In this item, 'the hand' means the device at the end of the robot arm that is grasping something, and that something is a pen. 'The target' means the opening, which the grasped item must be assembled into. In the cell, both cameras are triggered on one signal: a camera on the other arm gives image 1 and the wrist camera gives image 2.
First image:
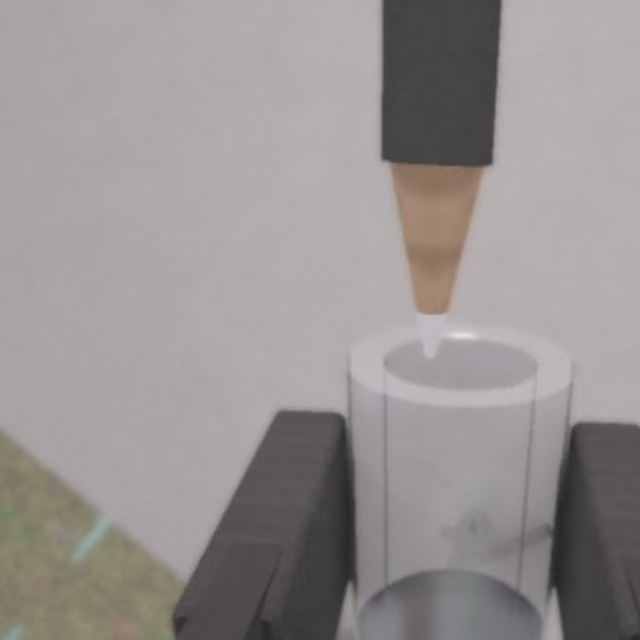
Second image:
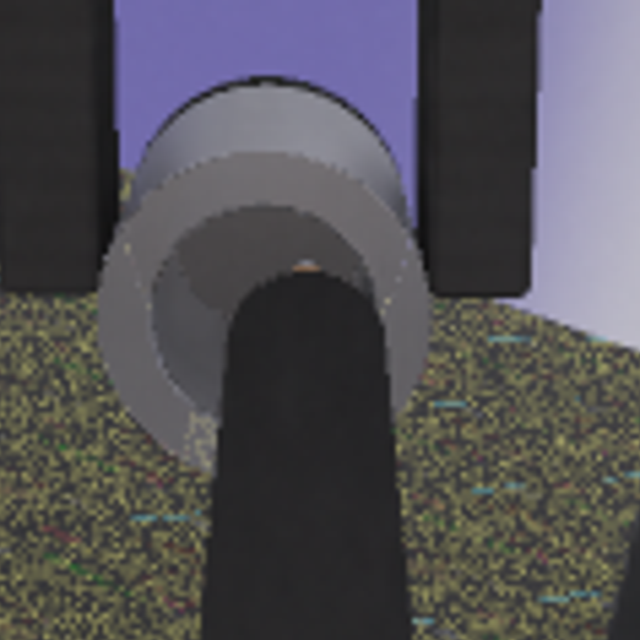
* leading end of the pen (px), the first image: (430, 356)
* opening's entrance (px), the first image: (461, 359)
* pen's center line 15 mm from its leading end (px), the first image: (436, 183)
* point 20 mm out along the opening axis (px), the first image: (469, 138)
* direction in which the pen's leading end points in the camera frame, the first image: [-0.05, 0.94, 0.34]
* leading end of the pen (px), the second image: (306, 267)
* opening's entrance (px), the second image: (264, 321)
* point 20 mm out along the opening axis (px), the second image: (261, 399)
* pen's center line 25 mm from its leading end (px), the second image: (306, 396)
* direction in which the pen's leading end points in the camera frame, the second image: [-0.02, -0.45, 0.89]
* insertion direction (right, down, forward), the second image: [-0.03, -0.38, 0.93]
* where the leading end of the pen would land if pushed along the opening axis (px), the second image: (306, 262)
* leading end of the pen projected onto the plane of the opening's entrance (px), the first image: (430, 373)

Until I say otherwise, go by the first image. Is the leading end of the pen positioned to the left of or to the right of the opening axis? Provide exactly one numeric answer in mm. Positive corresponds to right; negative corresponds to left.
-2.8

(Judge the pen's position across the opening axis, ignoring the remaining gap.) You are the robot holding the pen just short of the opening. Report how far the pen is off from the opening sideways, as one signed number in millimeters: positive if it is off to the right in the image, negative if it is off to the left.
-2.8 mm

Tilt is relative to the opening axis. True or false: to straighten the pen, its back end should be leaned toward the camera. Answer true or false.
true

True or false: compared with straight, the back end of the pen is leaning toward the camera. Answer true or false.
false

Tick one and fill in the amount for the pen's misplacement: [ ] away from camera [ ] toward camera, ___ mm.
Toward camera, 3.8 mm

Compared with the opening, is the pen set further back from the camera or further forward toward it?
Further forward
